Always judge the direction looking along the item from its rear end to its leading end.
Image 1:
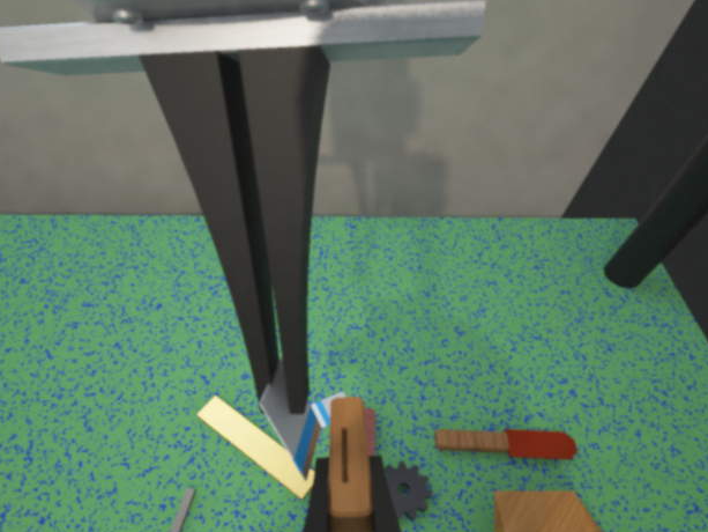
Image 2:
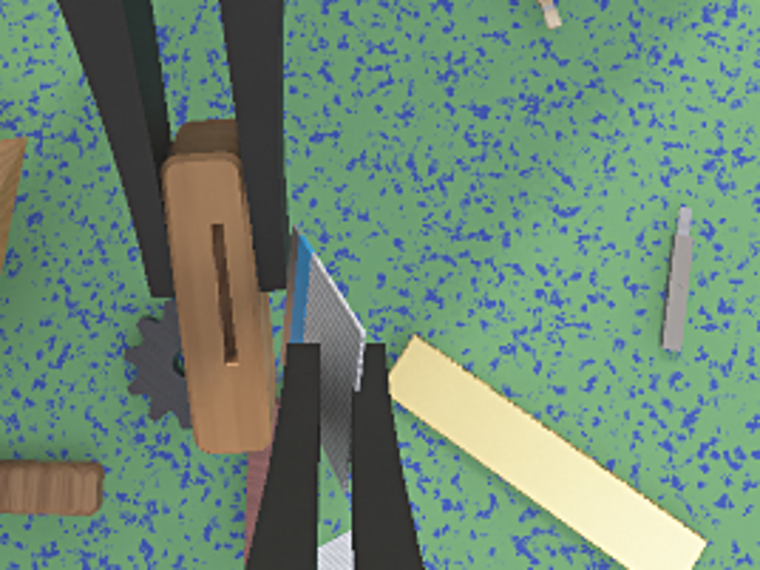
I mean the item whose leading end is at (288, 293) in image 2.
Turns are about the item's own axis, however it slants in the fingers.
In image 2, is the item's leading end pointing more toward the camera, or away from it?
away
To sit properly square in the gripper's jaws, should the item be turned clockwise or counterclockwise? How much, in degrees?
5.3° counterclockwise
